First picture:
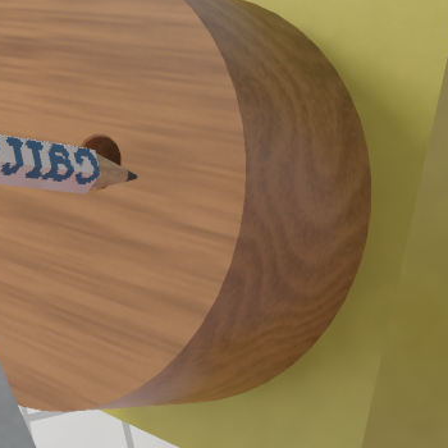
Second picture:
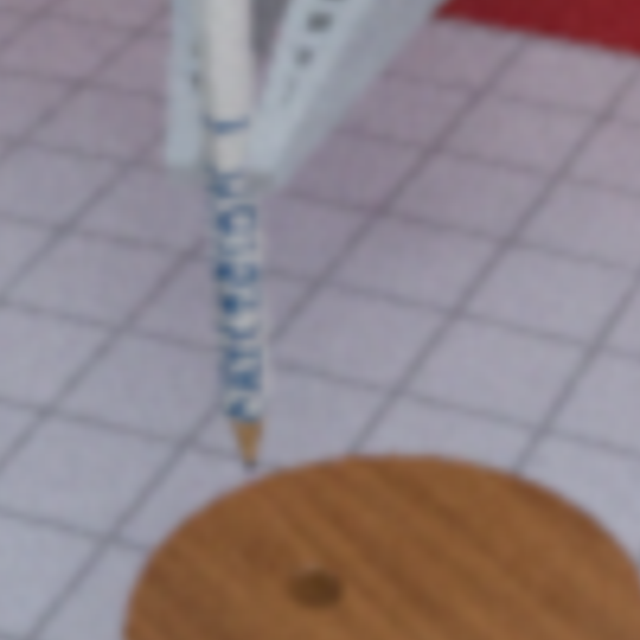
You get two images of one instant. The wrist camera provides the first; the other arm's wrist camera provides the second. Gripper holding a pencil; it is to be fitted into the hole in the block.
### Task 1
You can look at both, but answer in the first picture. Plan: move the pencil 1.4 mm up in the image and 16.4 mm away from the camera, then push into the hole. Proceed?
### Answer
Yes. It's already straight, so go ahead.
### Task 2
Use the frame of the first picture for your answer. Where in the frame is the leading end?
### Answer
x=135, y=177
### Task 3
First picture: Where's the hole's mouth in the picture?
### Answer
x=97, y=162
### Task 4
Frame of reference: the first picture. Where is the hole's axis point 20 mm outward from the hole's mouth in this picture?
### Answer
x=11, y=150
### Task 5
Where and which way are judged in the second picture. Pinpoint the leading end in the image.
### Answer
x=250, y=472
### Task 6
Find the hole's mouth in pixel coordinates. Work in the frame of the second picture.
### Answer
x=314, y=587
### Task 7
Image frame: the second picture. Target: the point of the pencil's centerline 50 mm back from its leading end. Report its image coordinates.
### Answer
x=232, y=185
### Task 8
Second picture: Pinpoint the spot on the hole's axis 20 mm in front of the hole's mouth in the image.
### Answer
x=309, y=481
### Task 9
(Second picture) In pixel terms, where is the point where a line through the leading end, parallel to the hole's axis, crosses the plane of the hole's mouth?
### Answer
x=254, y=530
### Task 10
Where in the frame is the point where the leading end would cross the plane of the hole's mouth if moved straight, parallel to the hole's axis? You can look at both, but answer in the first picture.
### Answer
x=182, y=183
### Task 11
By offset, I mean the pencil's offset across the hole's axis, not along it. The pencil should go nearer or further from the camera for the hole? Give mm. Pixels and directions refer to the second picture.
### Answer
Nearer, 14.1 mm.
